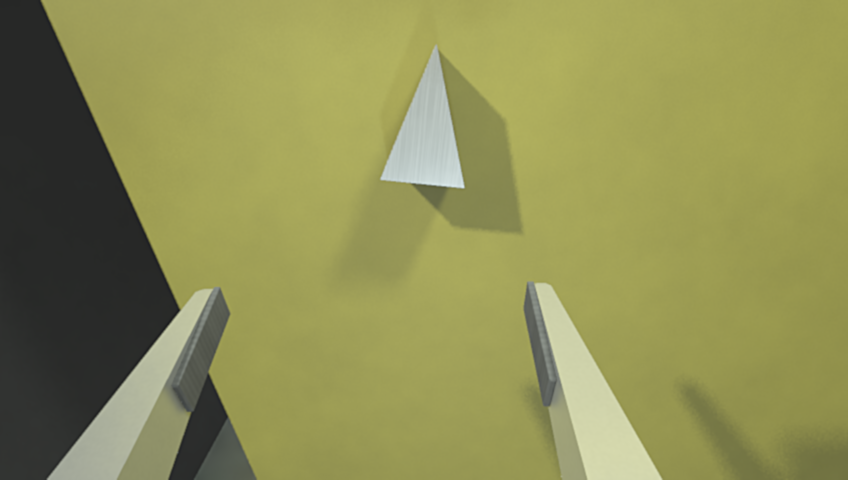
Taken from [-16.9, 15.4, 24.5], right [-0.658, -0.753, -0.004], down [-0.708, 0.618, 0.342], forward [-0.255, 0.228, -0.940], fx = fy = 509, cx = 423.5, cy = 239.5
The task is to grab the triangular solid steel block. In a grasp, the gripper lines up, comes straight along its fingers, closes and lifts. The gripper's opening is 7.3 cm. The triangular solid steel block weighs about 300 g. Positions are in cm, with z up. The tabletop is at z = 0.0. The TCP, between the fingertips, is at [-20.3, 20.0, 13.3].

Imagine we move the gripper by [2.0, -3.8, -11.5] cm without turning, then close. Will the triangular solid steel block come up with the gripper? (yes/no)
yes

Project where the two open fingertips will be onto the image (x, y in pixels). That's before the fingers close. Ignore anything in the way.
[348, 94] and [518, 90]

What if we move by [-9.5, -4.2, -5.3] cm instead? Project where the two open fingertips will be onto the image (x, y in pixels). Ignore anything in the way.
[548, 343] and [746, 340]

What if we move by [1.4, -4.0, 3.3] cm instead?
[253, 185] and [714, 175]

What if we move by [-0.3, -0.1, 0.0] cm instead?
[240, 306] and [537, 301]

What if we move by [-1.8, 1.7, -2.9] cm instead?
[267, 328] and [500, 324]

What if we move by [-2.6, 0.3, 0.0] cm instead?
[293, 373] and [576, 368]

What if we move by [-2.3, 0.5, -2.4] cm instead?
[302, 324] and [544, 320]

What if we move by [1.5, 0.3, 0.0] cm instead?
[167, 263] and [474, 258]
